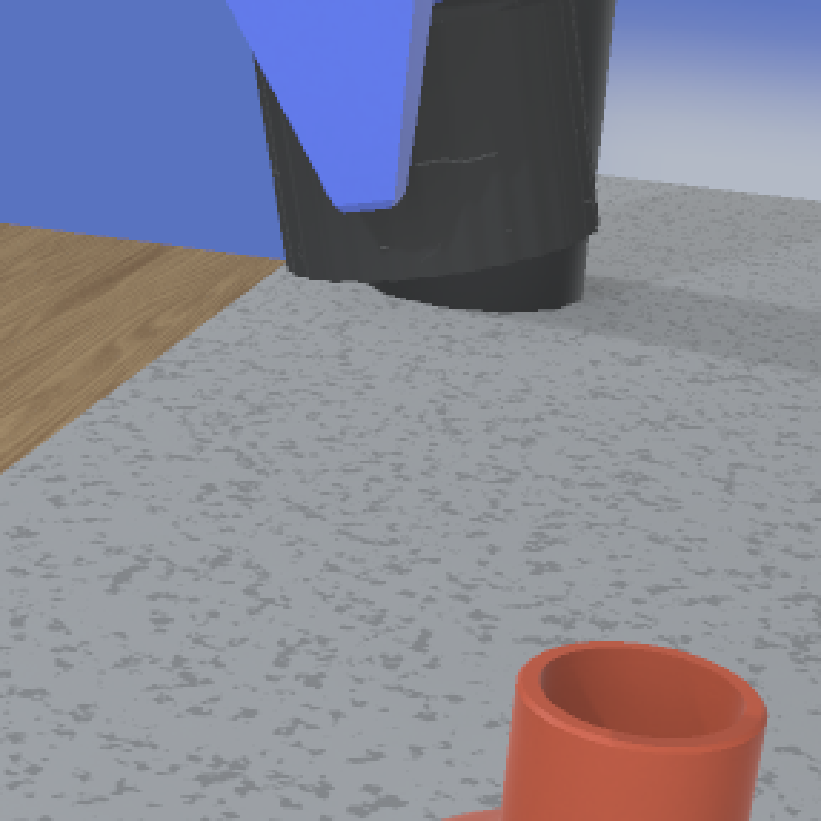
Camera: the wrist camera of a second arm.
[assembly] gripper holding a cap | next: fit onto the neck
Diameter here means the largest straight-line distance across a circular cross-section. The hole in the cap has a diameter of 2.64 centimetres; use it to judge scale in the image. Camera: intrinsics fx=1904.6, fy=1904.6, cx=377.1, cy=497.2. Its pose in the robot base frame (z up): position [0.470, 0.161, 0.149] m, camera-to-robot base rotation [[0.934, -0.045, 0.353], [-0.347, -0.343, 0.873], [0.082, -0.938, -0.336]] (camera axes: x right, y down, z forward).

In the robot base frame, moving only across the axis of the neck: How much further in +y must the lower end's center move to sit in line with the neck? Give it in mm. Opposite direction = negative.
-13.5
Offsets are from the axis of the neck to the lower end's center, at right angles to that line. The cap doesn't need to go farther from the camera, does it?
No, it doesn't.
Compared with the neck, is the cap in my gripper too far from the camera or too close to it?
It's too far from the camera.
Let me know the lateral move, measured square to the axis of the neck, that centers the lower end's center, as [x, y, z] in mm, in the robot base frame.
[20.7, -13.5, 0.0]
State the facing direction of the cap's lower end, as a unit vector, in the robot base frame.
[0.20, -0.11, -0.97]
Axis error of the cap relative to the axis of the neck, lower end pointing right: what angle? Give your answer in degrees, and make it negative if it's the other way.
13
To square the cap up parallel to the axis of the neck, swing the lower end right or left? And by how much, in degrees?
Left, 13 degrees
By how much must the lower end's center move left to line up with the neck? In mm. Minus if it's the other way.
-24.6
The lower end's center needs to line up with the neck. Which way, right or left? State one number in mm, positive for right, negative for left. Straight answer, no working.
24.6
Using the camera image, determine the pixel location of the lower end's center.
[442, 244]
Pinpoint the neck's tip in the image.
[641, 690]
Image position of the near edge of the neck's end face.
[642, 744]
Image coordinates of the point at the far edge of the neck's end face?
[640, 643]
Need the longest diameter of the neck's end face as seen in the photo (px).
243 px
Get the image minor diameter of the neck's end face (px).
100 px
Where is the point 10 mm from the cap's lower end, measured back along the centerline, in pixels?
[428, 141]
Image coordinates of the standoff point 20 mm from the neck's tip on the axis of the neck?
[667, 506]
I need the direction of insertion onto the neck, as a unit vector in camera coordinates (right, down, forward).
[-0.08, 0.94, 0.34]
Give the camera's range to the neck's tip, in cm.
19.6 cm
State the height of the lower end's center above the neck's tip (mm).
42.9 mm
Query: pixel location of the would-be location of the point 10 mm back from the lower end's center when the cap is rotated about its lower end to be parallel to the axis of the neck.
[452, 140]
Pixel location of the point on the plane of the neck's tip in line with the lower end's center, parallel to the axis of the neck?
[403, 650]
